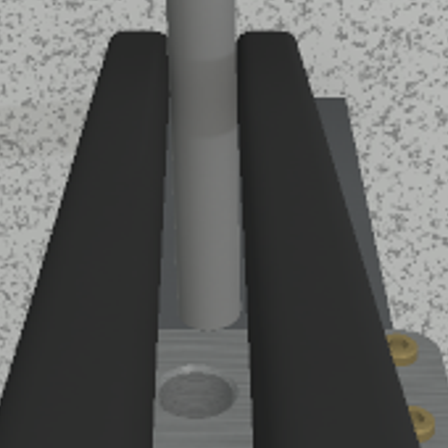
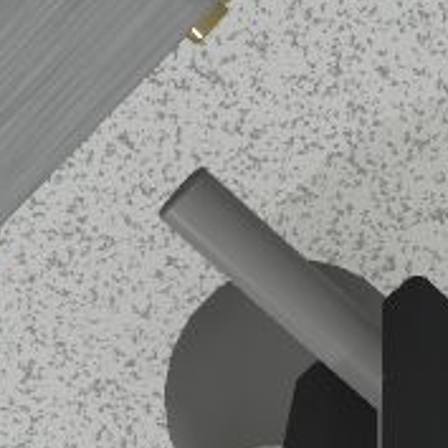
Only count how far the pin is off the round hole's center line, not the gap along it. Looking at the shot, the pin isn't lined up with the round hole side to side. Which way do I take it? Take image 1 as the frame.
Left
